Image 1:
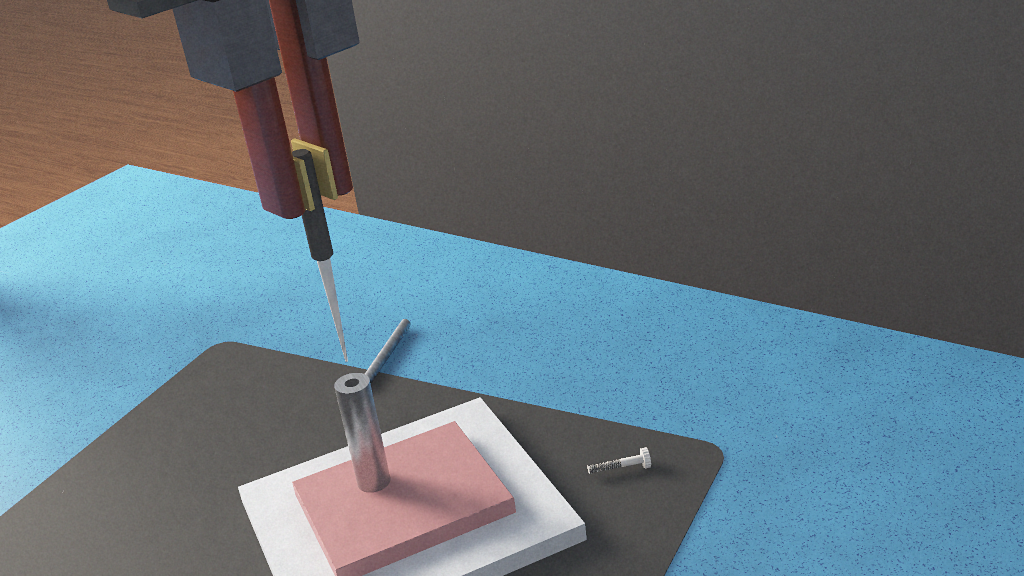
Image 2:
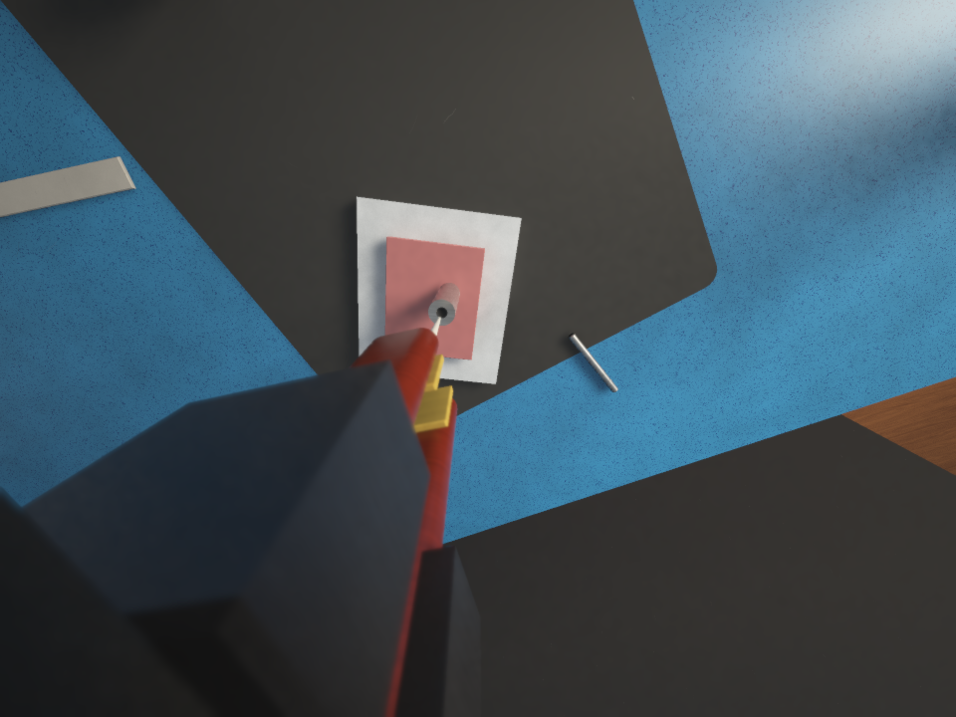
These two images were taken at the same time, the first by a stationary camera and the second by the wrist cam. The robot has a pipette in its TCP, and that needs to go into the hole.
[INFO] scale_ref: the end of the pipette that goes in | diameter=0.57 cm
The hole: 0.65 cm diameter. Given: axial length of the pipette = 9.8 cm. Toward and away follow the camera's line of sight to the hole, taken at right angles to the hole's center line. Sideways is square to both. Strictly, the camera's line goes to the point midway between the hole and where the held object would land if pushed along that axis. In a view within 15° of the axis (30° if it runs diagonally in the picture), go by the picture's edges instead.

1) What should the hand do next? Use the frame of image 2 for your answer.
It's lined up and straight, so slide it straight in.
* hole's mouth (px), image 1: (351, 382)
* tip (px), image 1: (346, 361)
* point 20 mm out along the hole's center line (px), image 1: (343, 344)
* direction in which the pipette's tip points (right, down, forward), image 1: [0.11, 0.85, 0.51]
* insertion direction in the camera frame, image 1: [0.11, 0.86, 0.50]
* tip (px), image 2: (439, 317)
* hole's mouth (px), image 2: (441, 312)
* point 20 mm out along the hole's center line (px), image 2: (438, 322)
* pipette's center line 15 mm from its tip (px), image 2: (436, 325)
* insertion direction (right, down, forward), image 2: [0.00, -0.38, 0.93]
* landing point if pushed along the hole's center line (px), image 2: (441, 312)
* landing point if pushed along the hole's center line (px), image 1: (351, 382)
